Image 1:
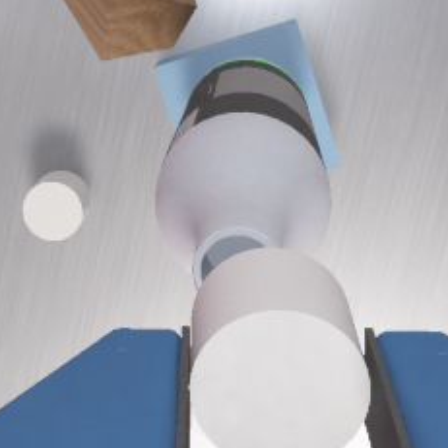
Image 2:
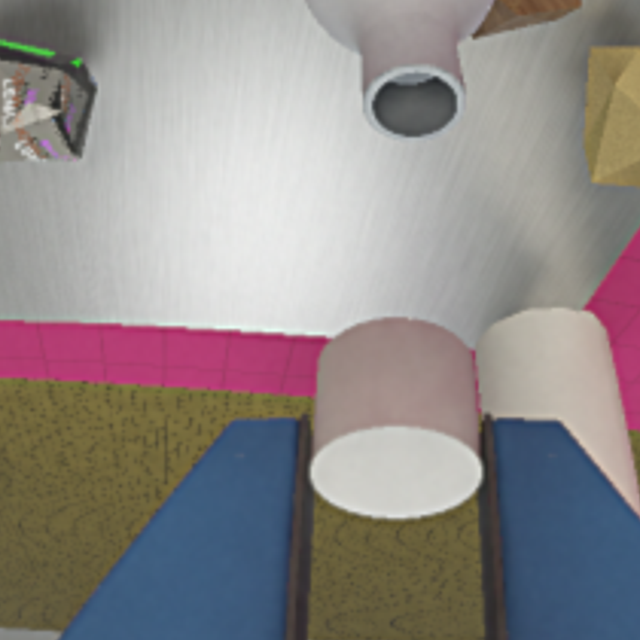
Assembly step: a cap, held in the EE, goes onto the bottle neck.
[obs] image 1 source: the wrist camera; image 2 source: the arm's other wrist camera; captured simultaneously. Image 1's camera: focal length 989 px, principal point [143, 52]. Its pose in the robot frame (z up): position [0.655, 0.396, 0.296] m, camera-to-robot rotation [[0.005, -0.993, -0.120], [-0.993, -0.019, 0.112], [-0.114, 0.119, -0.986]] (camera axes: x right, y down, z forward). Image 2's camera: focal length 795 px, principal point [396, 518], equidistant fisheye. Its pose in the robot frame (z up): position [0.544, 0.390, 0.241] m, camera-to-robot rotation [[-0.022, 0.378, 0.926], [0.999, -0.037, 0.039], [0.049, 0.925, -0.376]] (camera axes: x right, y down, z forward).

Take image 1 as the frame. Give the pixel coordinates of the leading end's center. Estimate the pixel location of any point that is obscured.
[270, 319]
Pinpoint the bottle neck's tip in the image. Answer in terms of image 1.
[238, 272]
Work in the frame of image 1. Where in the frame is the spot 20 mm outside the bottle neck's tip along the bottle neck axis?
[235, 328]
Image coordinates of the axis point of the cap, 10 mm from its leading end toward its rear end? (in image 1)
[276, 371]
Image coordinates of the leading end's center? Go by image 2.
[396, 368]
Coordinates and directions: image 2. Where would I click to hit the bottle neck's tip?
[415, 105]
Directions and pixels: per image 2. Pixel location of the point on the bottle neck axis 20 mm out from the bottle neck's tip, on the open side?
[426, 217]
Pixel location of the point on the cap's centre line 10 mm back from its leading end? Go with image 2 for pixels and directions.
[396, 446]
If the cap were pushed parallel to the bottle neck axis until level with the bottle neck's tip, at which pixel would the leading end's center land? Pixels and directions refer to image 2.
[383, 148]
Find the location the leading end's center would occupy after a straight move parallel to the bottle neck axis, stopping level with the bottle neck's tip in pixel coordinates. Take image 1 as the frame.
[267, 222]
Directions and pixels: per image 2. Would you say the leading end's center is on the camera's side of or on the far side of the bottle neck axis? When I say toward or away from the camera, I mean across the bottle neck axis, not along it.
far side
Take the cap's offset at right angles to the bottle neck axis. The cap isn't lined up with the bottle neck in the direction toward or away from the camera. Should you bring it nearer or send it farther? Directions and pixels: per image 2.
Nearer
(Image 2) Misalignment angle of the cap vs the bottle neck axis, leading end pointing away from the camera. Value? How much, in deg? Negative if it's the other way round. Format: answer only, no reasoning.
7
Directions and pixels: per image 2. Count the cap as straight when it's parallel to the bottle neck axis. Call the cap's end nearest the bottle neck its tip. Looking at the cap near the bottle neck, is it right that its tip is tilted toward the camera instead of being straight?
No
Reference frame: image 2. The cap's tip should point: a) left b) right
a
